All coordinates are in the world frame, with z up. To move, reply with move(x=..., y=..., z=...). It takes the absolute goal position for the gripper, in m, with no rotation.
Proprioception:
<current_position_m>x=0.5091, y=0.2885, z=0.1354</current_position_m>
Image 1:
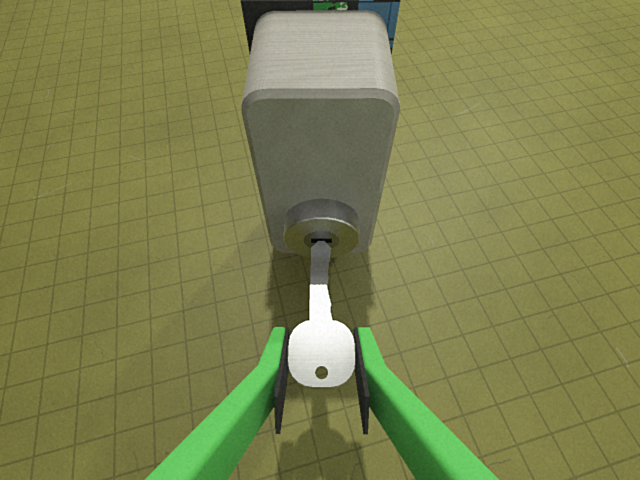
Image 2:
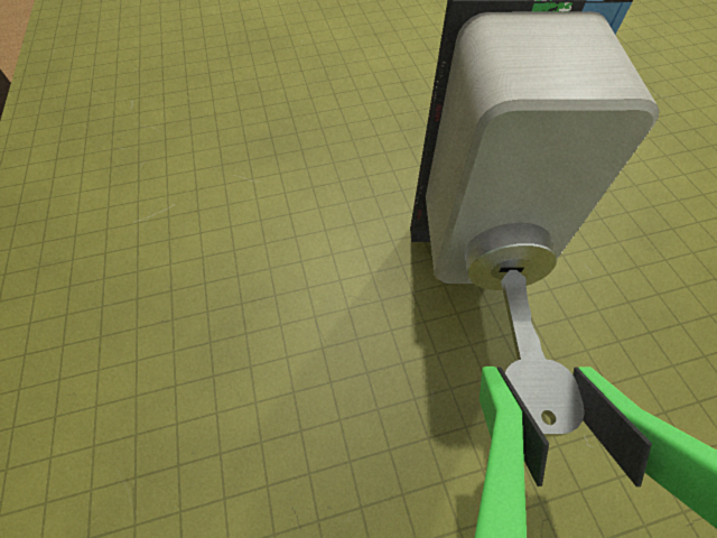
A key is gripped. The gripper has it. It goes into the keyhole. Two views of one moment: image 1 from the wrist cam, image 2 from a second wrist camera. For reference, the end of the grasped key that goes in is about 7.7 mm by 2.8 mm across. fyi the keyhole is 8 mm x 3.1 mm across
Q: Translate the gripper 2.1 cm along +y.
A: move(x=0.5091, y=0.3095, z=0.1354)
